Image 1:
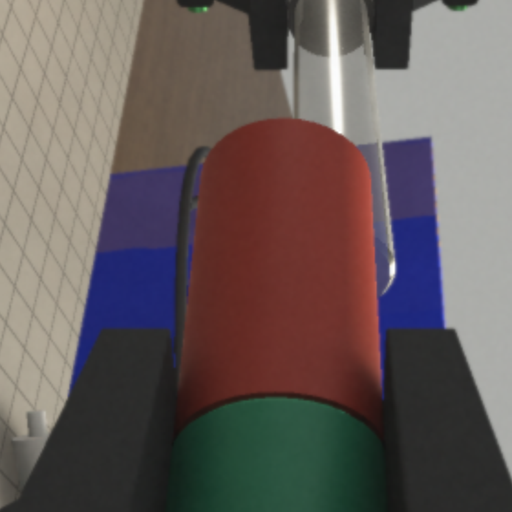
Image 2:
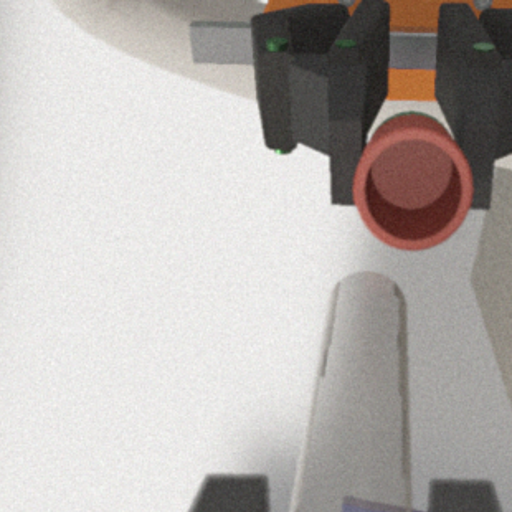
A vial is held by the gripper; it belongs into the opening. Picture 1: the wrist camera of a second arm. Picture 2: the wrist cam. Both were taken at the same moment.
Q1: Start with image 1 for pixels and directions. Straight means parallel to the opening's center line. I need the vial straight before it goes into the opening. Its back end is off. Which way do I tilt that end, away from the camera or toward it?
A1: Toward the camera.
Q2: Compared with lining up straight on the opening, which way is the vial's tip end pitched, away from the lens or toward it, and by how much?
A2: Toward the lens, 8°
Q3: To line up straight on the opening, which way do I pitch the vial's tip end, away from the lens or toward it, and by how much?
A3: Away from the lens, 8°
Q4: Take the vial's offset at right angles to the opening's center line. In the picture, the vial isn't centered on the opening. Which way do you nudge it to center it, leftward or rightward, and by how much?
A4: Leftward, 7 mm
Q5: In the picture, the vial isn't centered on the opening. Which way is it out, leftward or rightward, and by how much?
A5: Rightward, 7 mm
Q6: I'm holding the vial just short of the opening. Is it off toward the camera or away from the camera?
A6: It's off away from the camera.
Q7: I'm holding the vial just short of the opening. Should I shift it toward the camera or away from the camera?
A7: I should shift it toward the camera.
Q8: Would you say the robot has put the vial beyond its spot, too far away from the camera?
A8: Yes
